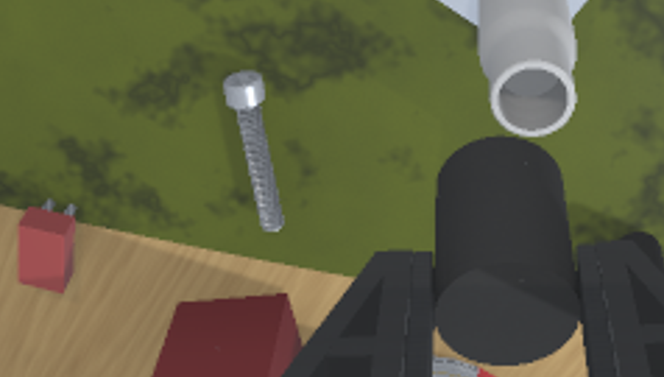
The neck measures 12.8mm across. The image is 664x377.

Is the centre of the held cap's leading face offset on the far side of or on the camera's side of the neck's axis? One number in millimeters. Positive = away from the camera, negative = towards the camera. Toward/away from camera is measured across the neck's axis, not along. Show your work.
Leading end at (499, 186), neck at (533, 99)
Gap along the axis ≈ 17.5 mm
Pushed straight on, it lands at (497, 125)
Its miss has a component of 22.9 px away from the camera
Scale that way ≈ 5.9 px/mm
Offset = 22.9 / 5.9 = 3.9 mm
Final answer: +3.9
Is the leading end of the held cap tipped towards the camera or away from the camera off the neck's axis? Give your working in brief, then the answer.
Leading end at (499, 186)
20 mm back along its center line: (505, 287)
If it were straight, that would be at (503, 273)
The difference has a component of 14.1 px away from the camera
At about 6.57 px/mm, that's 14.1 / 6.57 = 2.1 mm
Its tail end leans asin(2.1 / 20) = 6° that way, so its leading end points towards the camera
Final answer: Towards
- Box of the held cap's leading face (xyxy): [436, 134, 562, 235]
